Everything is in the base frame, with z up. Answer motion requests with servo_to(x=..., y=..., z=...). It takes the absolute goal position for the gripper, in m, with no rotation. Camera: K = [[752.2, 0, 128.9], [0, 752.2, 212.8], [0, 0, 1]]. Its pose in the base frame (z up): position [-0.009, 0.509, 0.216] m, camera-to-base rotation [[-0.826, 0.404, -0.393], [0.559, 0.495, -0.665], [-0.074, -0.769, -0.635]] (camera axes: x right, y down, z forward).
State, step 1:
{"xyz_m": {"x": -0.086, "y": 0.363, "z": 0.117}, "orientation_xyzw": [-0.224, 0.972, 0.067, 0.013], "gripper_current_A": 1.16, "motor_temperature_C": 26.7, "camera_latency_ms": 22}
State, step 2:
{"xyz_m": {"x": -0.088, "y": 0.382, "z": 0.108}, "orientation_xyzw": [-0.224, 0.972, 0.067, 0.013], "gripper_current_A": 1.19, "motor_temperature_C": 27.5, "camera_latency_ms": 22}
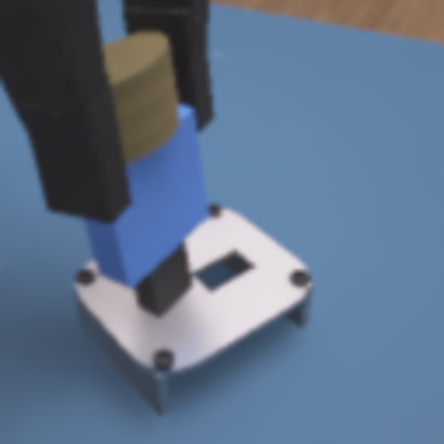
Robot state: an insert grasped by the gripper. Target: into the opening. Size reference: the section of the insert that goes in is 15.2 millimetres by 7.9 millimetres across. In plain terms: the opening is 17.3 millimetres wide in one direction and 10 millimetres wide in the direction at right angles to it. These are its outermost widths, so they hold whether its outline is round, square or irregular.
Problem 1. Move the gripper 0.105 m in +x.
servo_to(x=0.017, y=0.382, z=0.108)
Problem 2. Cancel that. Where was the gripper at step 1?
{"x": -0.086, "y": 0.363, "z": 0.117}
